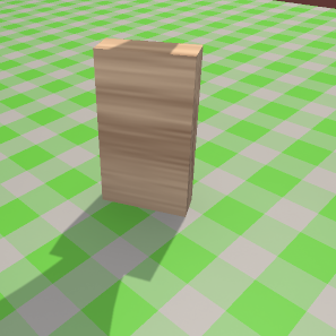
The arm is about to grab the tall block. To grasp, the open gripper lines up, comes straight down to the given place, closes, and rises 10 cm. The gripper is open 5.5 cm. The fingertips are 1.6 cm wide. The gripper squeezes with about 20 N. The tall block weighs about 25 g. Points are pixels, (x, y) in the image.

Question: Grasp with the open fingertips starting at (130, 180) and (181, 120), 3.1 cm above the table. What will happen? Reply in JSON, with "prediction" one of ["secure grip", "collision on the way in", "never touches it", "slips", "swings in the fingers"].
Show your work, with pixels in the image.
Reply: Way in: clear.
The fingers overlap it by 4.5 cm from their tips.
Width at the pads: 1.6 cm
Once gripped, the pads press on it head-on.
Weight: about 25 g
Center of mass: (147, 131), 0.6 cm horizontally from the middle of where it's gripped
The pads can hold that.
Answer: {"prediction": "secure grip"}
